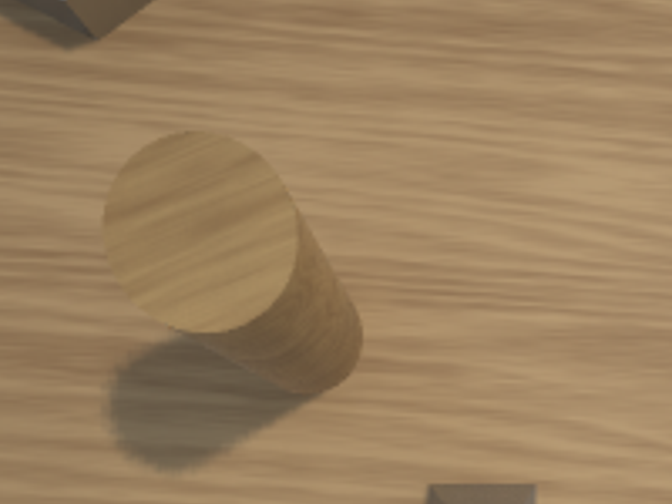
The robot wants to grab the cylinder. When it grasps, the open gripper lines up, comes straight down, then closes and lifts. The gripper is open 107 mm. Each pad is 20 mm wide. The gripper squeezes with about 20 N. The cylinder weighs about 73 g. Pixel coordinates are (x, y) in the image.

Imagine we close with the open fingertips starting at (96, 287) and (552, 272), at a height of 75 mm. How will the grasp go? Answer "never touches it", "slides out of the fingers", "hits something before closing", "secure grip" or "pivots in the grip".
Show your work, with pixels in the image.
Way in: clear.
The fingers overlap it by 43 mm from their tips.
Width at the pads: 40 mm
Once gripped, the pads press on it about 5° from head-on.
Weight: about 73 g
Center of mass: (266, 297), 1 mm horizontally from the middle of where it's gripped
The pads can hold that.
Answer: secure grip
